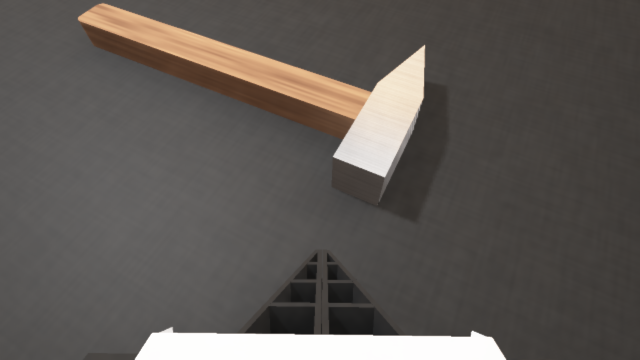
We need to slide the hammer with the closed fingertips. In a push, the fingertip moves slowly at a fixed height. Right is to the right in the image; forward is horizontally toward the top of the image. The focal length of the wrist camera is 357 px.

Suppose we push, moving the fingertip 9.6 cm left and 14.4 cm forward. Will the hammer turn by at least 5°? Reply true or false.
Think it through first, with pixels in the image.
The push goes from (322, 260) to (175, 50).
In the image, it goes mostly up.
The center of mass is at (362, 118). Projected to the push's height, it's at (361, 123).
The push's line passes left of the center of mass.
Pushing up, left of the center of mass, turns it clockwise.
Answer: true
